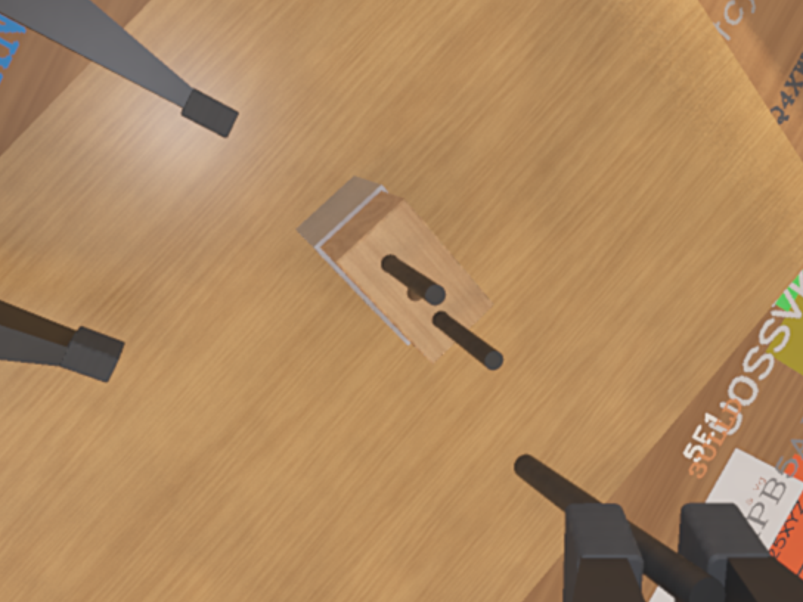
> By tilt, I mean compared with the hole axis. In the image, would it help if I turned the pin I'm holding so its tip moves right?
No
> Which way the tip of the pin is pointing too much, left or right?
It points too much to the right.
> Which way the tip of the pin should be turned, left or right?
It should be turned to the left.
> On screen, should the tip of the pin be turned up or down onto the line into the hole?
up
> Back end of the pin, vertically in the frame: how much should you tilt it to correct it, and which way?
11°, down
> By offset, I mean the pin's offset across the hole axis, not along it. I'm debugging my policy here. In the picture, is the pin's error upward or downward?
Downward
